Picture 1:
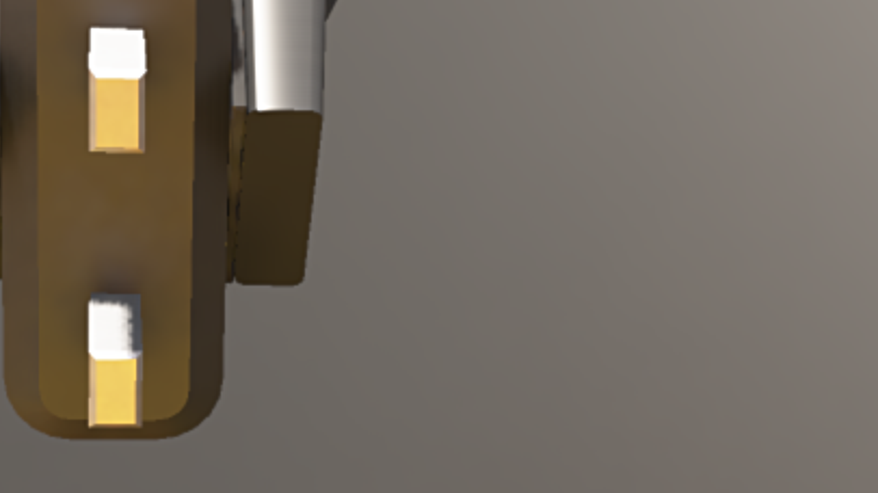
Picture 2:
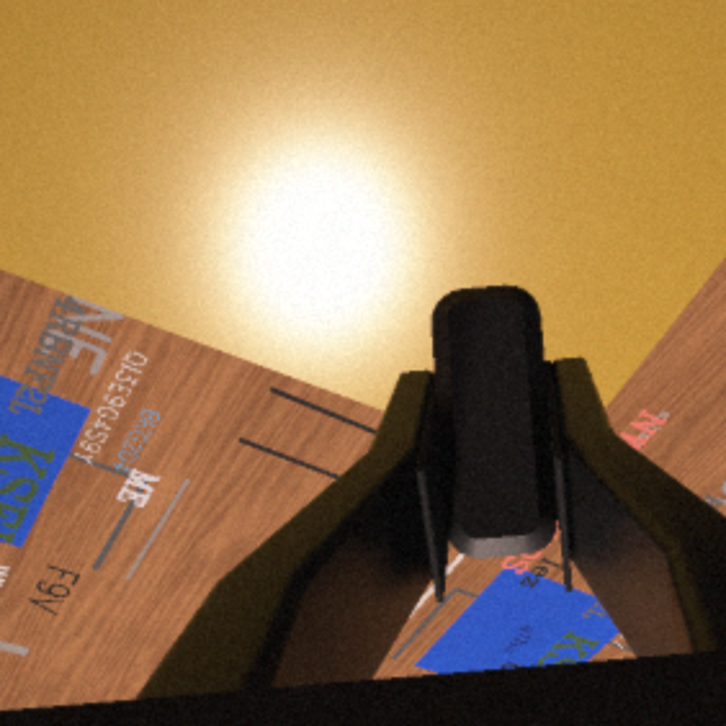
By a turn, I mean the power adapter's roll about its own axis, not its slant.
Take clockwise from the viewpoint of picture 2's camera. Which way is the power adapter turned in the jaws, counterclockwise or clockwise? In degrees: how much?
0°
